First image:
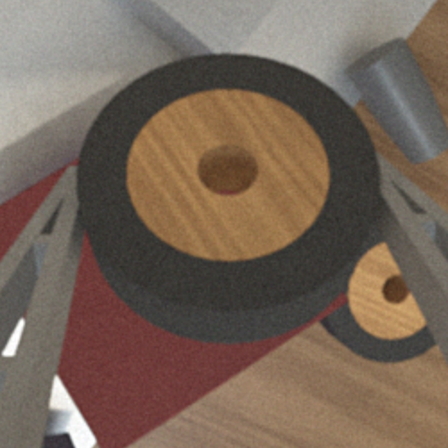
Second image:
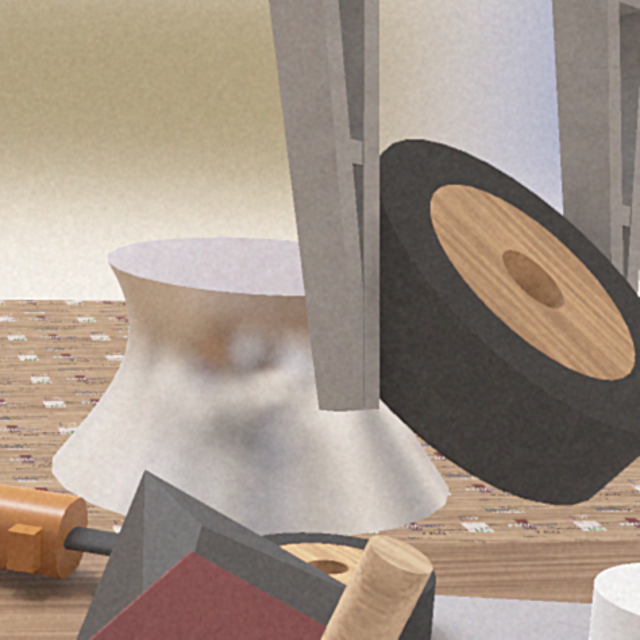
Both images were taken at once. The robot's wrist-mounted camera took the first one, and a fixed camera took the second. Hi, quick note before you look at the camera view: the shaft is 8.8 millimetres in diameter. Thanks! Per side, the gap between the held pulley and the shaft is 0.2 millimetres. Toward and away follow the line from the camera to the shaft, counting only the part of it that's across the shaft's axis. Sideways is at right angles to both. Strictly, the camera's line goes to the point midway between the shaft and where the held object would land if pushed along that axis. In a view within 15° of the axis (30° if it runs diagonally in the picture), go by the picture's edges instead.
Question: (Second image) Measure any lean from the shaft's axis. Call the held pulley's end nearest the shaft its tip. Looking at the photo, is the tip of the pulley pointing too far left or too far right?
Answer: It's pointing too far left.

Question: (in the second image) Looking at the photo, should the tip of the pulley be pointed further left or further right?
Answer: It should be pointed further right.

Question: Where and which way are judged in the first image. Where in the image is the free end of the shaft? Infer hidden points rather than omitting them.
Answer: (172, 240)

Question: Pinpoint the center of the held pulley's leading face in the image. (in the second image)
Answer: (454, 356)

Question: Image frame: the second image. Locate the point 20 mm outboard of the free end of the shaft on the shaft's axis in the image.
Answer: (466, 421)

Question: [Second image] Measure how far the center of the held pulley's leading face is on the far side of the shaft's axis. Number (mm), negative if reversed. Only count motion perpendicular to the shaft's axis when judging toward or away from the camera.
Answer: -8

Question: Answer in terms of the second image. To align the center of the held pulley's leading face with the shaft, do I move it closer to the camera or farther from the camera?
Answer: farther

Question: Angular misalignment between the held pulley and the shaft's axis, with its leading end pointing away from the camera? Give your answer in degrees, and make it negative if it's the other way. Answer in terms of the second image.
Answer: 10.0

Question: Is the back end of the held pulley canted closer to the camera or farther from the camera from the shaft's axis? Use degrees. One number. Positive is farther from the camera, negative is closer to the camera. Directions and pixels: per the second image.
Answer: -10.0

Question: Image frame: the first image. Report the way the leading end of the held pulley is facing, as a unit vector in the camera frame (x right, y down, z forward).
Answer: [0.02, 0.51, 0.86]

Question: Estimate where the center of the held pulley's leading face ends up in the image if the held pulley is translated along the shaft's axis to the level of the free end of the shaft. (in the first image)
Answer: (215, 236)

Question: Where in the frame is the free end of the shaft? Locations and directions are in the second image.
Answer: (401, 554)

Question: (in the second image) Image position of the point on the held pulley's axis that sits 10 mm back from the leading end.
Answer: (510, 302)

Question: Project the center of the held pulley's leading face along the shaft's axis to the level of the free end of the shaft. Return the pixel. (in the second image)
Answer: (357, 557)

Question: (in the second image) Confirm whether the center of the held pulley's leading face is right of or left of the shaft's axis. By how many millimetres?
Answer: left, 5 mm

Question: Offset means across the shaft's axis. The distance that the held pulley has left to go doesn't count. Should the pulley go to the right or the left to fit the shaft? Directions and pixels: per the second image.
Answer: It should go to the right.

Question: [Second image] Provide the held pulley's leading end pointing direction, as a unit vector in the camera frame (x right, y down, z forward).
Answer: [-0.54, 0.66, 0.53]

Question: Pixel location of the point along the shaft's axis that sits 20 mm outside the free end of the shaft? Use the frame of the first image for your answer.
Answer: (173, 226)

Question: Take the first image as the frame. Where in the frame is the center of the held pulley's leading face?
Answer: (226, 214)
